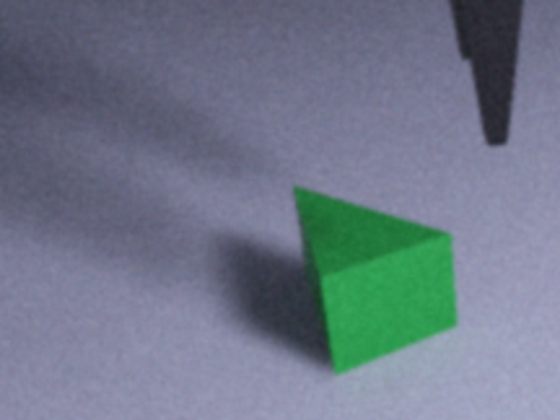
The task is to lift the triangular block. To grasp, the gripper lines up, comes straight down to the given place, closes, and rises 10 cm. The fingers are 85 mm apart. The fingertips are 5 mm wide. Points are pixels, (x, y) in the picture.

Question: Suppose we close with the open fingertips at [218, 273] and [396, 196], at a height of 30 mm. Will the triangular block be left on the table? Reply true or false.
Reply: false
